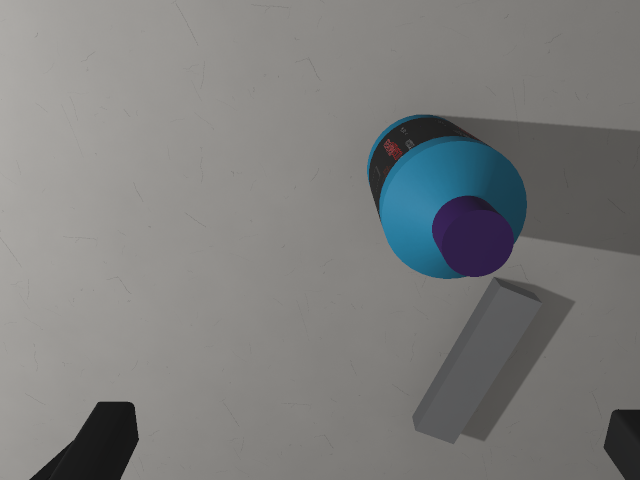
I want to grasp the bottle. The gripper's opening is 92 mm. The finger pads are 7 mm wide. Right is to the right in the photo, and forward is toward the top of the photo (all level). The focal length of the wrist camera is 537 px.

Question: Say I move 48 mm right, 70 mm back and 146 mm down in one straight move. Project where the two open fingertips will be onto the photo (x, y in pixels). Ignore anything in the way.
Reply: [346, 343] and [532, 346]

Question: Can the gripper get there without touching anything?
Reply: Yes.

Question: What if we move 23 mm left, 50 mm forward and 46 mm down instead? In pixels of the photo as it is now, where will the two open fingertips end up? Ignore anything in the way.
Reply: [82, 130] and [456, 135]

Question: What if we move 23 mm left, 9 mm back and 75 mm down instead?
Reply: [146, 294] and [422, 298]

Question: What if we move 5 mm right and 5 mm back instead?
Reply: [163, 441] and [625, 449]

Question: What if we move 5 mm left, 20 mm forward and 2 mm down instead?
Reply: [101, 326] and [592, 333]
